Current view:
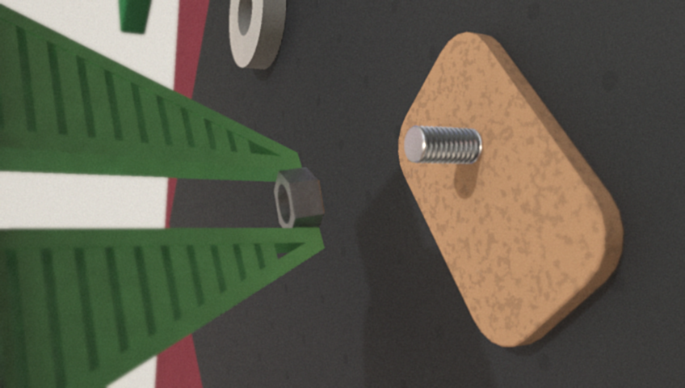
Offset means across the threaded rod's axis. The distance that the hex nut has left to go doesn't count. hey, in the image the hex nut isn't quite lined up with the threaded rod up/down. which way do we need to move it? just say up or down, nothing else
up
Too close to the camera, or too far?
Too far.
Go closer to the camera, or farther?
Closer.
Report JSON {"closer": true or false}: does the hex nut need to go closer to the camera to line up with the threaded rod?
{"closer": true}
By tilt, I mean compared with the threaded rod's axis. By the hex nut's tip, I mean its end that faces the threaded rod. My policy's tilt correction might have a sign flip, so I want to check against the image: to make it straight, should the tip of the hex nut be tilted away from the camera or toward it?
The tip should be tilted away from the camera.
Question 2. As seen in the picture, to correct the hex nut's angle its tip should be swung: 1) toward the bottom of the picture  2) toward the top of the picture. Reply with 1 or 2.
1
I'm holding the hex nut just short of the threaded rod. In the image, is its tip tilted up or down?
Up
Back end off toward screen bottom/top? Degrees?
Toward screen bottom, 8°
